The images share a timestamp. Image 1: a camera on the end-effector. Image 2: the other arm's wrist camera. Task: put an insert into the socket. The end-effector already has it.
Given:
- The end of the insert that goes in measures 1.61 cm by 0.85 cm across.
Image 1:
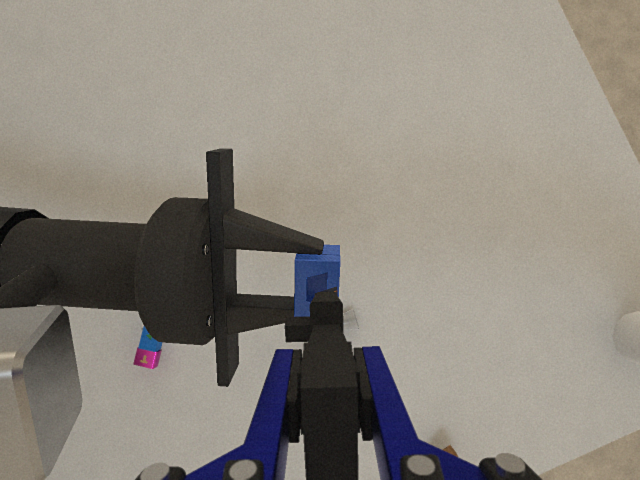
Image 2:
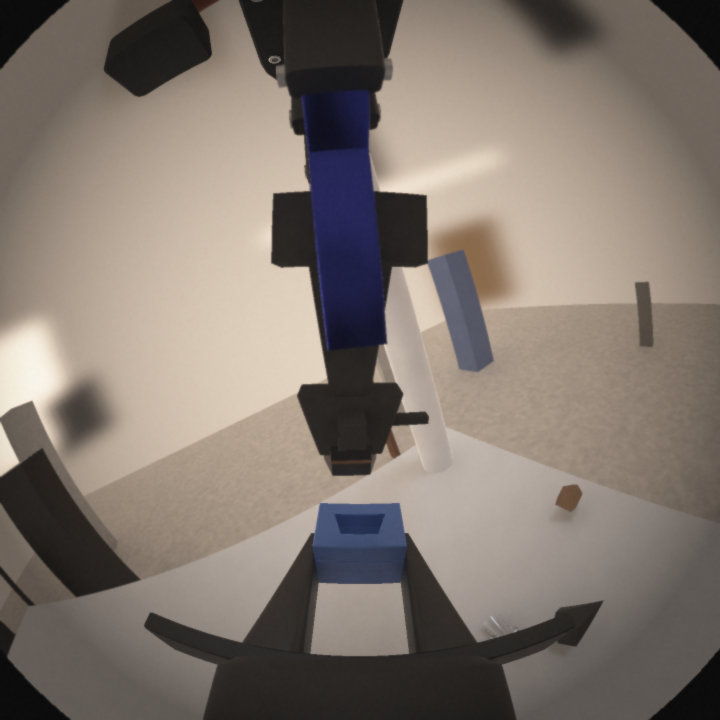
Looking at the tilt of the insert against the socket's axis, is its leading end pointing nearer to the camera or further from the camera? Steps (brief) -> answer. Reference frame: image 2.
If it were straight, the insert would be seen about 53° from end-on
It's seen about 55° from end-on
Its tail end leans 55 - 53 = 2° further from the camera, so its leading end points nearer to the camera
So: Nearer

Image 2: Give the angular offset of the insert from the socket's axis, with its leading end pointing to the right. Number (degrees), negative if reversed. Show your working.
Leading end at (350, 467)
30 mm back along its center line: (349, 369)
If it were straight, that would be at (349, 370)
The difference has a component of 0.3 px to the right
At about 3.95 px/mm, that's 0.3 / 3.95 = 0.1 mm
Its tail end leans asin(0.1 / 30) = 0° that way
So: 0

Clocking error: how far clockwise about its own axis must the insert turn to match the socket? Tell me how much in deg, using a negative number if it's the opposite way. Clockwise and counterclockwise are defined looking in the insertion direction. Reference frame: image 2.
4

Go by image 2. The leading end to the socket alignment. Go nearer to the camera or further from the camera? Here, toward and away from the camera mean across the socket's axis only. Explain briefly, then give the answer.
Image 2: leading end at (350, 467), socket at (359, 523)
Image 1: leading end at (326, 305), socket at (316, 290)
Let g be the gap along the axis, d the offset away from image 2's camera, and s the offset to the right in image 2
s ≈ -2.5 mm
In image 2 it looks 16.5 mm out along the axis: 0.67 g + 0.74 d + 0.01 s = 16.5
In image 1 it looks 4.3 mm across the axis (right is positive): 1.0 d + 0.08 s = 4.3
Solving: g = 19.7 mm, d = 4.5 mm
So: Nearer

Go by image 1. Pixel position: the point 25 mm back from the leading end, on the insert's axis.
(327, 339)

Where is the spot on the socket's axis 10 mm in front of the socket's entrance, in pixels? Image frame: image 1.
(315, 299)

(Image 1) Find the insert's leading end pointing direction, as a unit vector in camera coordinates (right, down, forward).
[0.00, -0.29, 0.96]

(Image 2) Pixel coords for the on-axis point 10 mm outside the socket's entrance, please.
(359, 501)

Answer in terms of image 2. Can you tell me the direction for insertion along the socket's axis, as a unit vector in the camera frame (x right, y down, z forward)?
[0.00, 0.97, 0.26]

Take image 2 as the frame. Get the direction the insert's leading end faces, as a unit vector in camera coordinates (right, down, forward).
[0.00, 0.97, 0.23]

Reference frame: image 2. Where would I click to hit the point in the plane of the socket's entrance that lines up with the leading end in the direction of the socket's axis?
(351, 513)

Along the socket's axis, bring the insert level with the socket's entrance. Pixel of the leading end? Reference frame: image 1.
(327, 285)

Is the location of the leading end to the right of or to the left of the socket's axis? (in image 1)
Right

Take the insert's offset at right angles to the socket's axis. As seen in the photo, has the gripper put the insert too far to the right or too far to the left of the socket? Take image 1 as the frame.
It has put it too far to the right.
